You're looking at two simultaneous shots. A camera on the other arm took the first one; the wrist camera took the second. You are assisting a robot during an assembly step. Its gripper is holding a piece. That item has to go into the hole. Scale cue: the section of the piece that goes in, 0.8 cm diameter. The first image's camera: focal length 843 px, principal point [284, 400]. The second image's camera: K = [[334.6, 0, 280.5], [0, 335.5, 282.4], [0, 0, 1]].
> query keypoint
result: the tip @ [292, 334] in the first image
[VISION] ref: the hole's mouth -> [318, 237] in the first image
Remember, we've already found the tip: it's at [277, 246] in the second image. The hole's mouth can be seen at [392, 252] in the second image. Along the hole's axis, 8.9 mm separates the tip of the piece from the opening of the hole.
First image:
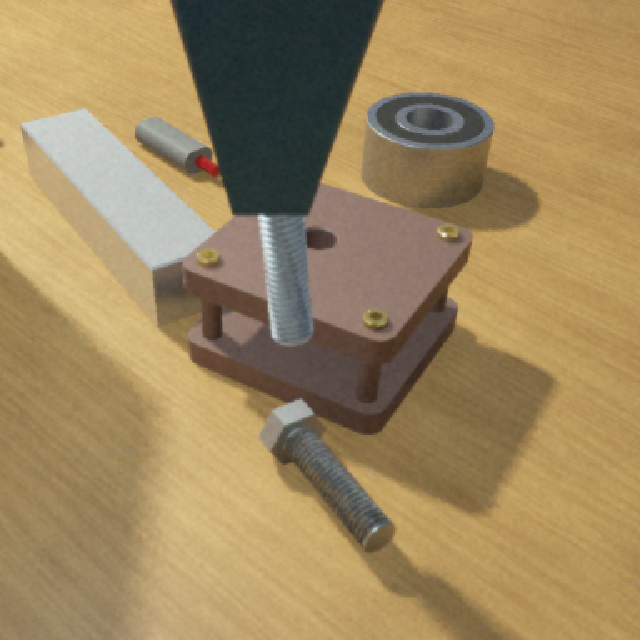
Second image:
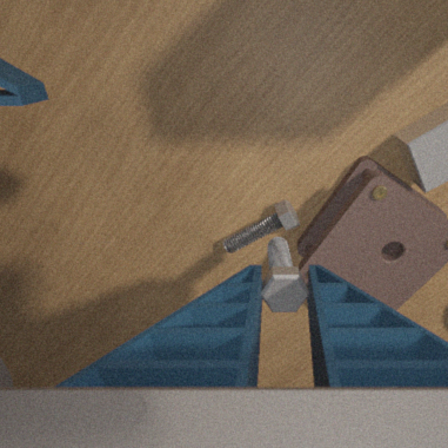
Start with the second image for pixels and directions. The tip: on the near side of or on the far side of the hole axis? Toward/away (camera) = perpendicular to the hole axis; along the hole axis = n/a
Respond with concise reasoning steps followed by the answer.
The second image: tip at [277, 246], hole at [392, 252]
The first image: tip at [292, 334], hole at [318, 237]
Let g be the gap along the axis, d the offset away from the second image's camera, and s the offset to the right in the second image
s ≈ -42.3 mm
In the second image it looks -22.0 mm out along the axis: 0.57 g + 0.8 d + 0.21 s = -22.0
In the first image it looks -18.3 mm out along the axis: 0.84 g + 0.22 d + 0.49 s = -18.3
Solving: g = 8.8 mm, d = -22.7 mm
Answer: Near side
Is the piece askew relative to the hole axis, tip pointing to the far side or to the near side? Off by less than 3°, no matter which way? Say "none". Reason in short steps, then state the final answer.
Tip at [277, 246]
30 mm back along its center line: [283, 285]
If it were straight, that would be at [276, 293]
The difference has a component of 6.3 px to the near side
At about 2.76 px/mm, that's 6.3 / 2.76 = 2.3 mm
Its rear end leans asin(2.3 / 30) = 4° that way, so its tip points to the far side
Answer: Far side
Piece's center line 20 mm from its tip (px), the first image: [283, 241]
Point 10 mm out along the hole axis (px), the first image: [320, 200]
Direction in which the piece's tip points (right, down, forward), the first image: [0.08, 0.77, 0.64]
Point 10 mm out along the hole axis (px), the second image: [399, 265]
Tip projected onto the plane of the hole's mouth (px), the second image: [277, 235]
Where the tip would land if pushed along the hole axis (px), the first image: [291, 370]
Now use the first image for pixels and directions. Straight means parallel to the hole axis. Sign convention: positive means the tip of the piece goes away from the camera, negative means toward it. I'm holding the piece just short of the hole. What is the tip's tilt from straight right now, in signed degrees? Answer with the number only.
-4
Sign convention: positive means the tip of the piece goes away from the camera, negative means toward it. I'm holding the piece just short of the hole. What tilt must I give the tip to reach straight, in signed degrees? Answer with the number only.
4
